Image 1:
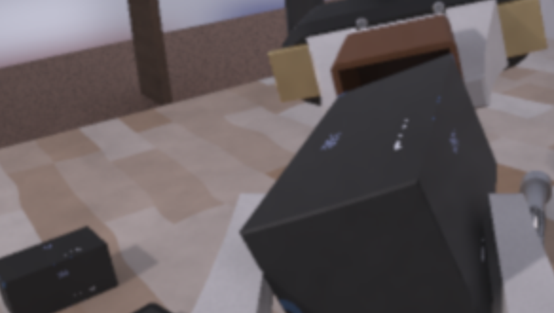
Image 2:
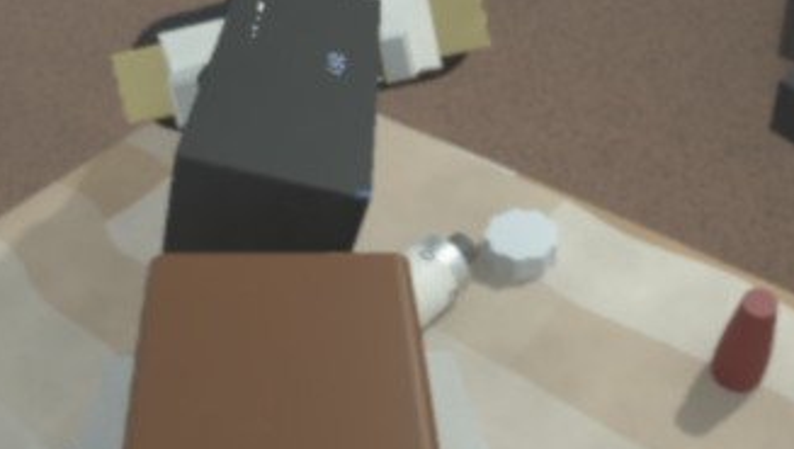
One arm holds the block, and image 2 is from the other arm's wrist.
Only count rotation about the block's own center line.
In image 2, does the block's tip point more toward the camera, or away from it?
toward
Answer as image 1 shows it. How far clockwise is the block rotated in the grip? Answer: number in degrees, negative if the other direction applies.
-24
